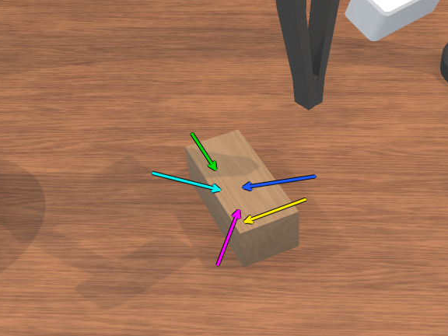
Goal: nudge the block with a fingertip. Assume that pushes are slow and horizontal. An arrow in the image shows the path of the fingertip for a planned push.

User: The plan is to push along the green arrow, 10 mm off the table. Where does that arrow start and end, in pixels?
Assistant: From [192, 133] to [215, 168]

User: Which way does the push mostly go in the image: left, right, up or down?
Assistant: down

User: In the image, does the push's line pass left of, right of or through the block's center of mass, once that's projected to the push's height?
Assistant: Through it

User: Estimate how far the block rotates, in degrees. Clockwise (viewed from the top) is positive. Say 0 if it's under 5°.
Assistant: 0
